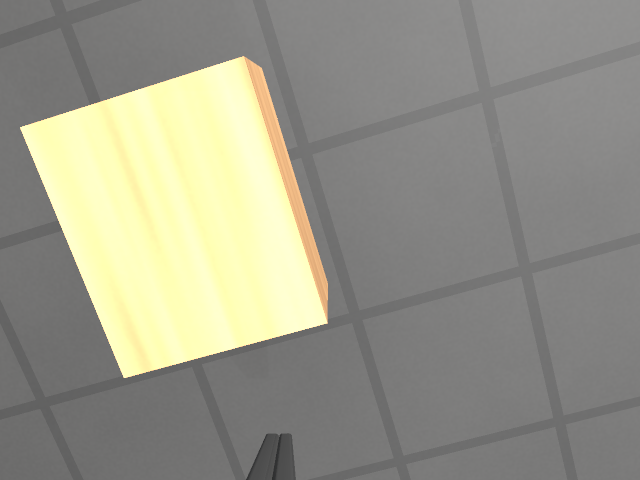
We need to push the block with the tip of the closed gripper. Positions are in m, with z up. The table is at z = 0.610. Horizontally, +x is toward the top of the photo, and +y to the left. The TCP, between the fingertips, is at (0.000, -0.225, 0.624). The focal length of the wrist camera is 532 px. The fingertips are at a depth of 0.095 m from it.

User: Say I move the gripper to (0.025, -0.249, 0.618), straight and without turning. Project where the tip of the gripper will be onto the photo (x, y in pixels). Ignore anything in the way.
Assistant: (419, 304)

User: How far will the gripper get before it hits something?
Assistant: All the way

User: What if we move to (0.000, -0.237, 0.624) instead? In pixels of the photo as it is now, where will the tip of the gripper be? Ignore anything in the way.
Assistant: (349, 452)
